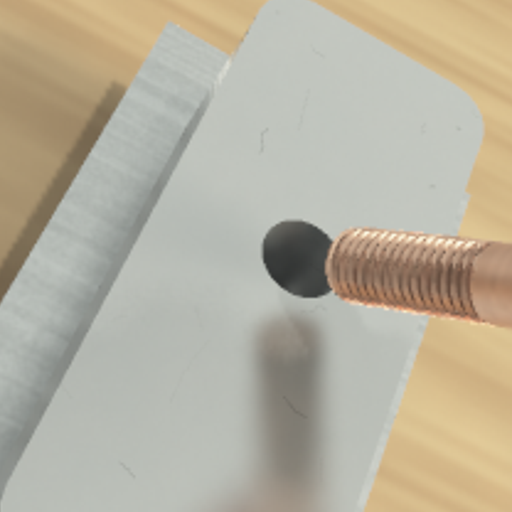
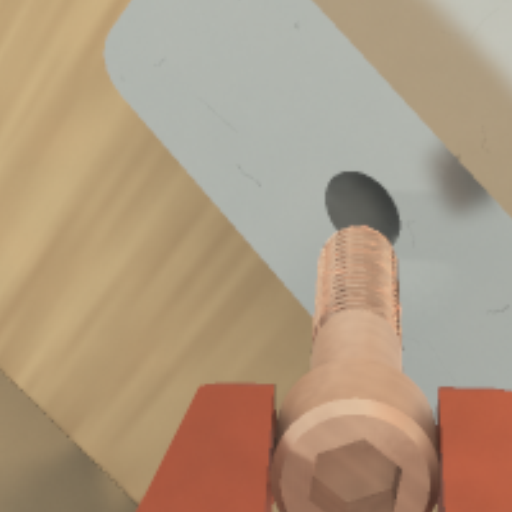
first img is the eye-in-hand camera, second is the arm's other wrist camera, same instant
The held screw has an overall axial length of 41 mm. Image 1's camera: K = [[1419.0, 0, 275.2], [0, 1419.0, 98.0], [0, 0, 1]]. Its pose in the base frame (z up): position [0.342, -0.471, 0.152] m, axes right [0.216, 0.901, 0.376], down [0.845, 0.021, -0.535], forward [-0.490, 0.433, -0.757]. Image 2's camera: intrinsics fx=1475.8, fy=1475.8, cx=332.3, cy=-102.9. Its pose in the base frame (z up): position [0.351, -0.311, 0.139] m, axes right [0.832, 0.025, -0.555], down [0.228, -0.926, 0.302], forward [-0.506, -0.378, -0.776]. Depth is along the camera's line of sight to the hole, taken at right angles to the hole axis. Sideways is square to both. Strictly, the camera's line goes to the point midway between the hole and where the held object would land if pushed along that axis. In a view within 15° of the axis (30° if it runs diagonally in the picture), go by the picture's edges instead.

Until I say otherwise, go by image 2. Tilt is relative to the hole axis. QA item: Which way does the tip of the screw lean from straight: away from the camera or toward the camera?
The tip leans 31° away from the camera.
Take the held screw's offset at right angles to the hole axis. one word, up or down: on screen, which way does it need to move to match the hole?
up
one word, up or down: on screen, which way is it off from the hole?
down
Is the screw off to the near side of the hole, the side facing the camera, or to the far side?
near
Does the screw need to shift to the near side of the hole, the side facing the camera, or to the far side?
far
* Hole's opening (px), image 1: [302, 258]
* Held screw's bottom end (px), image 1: [352, 264]
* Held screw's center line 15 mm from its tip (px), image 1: [459, 278]
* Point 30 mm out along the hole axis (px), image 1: [427, 113]
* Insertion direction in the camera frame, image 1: [-0.38, 0.53, 0.76]
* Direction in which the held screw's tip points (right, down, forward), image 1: [-0.64, 0.00, 0.77]
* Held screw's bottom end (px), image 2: [358, 262]
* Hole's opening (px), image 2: [362, 211]
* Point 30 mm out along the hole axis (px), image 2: [183, 366]
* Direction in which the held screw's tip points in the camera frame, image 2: [0.02, -0.15, 0.99]
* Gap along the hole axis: 8.6 mm
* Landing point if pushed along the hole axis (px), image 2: [402, 221]
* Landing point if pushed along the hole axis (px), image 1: [319, 300]
